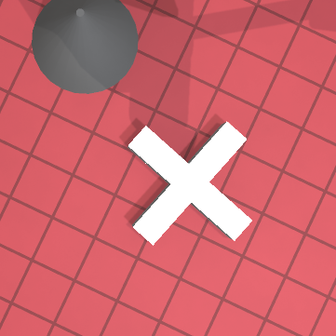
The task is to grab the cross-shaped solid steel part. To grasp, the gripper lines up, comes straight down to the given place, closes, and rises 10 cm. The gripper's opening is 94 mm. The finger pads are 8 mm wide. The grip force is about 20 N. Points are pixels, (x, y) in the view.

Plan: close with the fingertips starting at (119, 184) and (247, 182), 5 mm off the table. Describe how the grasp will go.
It's held firmly, and lifts cleanly.
